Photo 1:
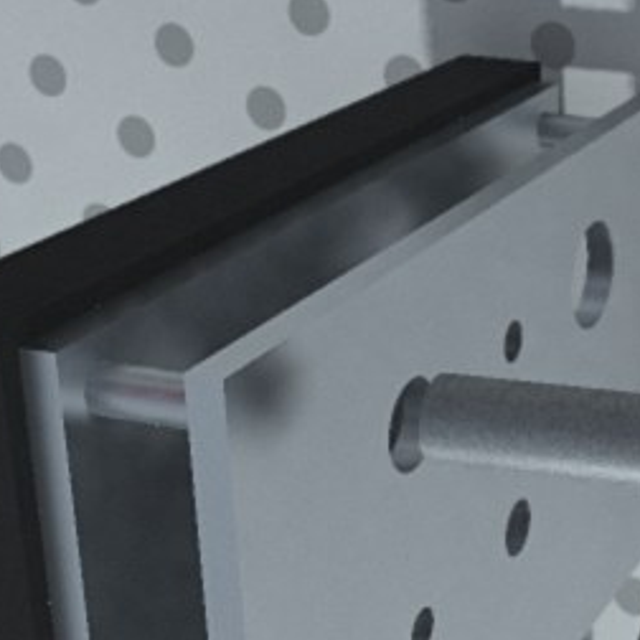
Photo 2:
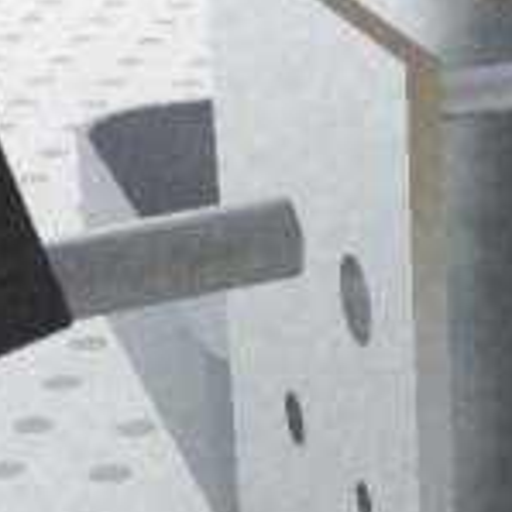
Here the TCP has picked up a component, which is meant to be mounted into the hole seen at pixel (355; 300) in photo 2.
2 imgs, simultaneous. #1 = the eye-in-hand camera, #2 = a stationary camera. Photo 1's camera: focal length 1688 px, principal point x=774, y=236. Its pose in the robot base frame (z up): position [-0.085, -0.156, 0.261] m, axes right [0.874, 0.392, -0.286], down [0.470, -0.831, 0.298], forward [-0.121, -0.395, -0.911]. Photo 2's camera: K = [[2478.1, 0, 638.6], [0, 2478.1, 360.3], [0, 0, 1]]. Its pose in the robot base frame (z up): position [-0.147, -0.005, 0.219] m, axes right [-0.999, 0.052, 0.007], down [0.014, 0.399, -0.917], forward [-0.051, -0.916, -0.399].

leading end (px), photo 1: x=439, y=418
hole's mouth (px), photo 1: x=412, y=424
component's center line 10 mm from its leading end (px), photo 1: x=536, y=429
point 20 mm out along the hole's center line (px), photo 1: x=590, y=453
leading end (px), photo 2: x=289, y=235
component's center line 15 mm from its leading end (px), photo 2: x=149, y=262
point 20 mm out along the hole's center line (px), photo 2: x=176, y=330
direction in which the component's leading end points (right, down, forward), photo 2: [0.89, -0.20, 0.42]
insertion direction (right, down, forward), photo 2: [0.90, -0.17, 0.40]
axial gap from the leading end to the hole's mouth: 9.3 mm
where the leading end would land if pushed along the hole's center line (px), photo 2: x=374, y=222
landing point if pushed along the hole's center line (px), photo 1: x=352, y=404
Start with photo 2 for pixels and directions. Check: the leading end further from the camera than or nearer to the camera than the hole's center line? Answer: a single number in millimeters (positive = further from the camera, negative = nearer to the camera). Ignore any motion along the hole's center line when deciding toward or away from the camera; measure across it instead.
-11.0
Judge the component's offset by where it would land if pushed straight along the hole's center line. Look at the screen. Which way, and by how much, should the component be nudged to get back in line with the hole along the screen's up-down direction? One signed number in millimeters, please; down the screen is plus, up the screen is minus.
+7.9 mm
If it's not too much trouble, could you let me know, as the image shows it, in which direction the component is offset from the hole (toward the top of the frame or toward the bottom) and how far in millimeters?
Toward the top of the frame, 7.9 mm
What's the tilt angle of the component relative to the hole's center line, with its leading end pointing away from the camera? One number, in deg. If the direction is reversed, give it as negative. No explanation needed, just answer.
1
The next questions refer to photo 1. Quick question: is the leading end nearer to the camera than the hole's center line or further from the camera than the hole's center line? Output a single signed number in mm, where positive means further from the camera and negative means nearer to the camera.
-13.5
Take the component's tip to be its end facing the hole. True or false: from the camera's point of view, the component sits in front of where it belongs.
True
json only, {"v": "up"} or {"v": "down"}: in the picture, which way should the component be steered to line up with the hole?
{"v": "down"}
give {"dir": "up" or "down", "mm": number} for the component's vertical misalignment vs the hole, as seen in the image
{"dir": "up", "mm": 1.1}
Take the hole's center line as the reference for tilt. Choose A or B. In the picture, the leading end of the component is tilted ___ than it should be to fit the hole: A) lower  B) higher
A
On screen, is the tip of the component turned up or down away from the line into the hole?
down
